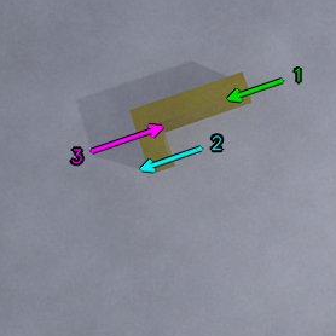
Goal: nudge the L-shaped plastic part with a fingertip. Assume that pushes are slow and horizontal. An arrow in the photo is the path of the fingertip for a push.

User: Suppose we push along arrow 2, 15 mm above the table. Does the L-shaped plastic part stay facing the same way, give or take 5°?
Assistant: No.
